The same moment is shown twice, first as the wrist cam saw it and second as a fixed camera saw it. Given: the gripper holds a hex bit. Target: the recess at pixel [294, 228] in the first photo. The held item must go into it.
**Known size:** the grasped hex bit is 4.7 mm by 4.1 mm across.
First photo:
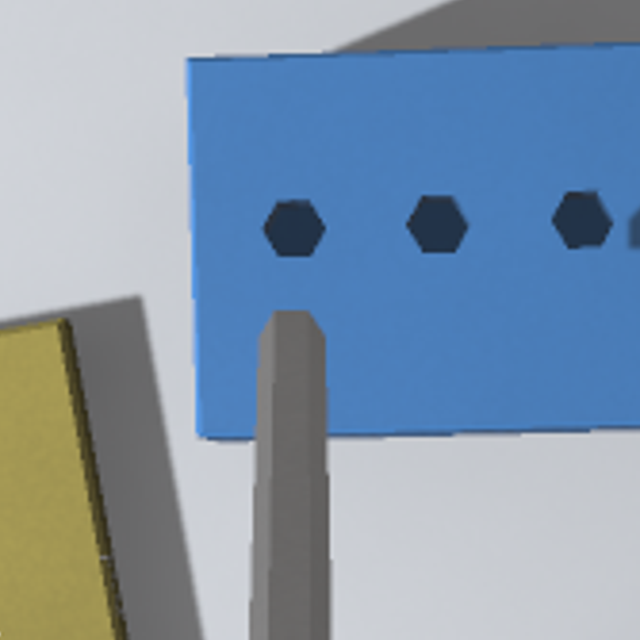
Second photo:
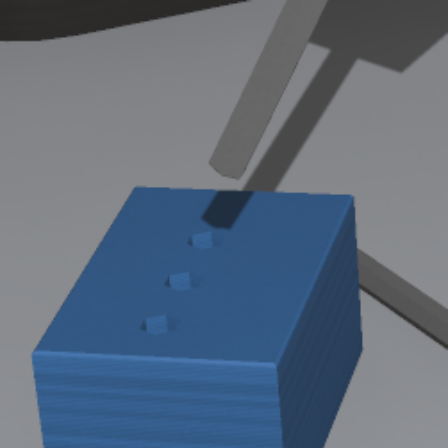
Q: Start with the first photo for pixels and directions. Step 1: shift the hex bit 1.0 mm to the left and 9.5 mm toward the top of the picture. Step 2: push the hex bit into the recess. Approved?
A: No. Tilt the hex bit's tail end 3° to the left and 28° toward the top of the picture, pivoting on its tip. Then make that move, and push it straight in.
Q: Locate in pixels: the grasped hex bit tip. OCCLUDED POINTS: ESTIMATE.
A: (292, 334)
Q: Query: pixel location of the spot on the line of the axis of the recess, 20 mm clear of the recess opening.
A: (278, 199)
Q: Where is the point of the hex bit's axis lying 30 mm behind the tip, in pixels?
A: (291, 542)
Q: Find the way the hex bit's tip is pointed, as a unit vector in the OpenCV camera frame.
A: [-0.01, -0.49, 0.87]
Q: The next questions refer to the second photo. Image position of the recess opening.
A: (160, 324)
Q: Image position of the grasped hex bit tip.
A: (225, 168)
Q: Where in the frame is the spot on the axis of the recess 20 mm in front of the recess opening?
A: (144, 171)
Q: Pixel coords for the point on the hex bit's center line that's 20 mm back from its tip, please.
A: (296, 23)
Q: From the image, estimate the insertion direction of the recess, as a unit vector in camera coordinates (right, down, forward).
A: [0.05, 0.85, 0.53]
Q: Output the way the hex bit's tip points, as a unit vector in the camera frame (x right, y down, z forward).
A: [-0.42, 0.74, 0.53]
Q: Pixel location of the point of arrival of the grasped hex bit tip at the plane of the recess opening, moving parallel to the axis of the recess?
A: (239, 325)
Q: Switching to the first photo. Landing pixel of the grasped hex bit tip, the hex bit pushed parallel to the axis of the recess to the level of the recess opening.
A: (306, 350)
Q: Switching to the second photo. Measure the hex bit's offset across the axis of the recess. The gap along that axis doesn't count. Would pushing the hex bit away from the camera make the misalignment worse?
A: No
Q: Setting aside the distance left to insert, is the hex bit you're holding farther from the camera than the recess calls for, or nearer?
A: Nearer
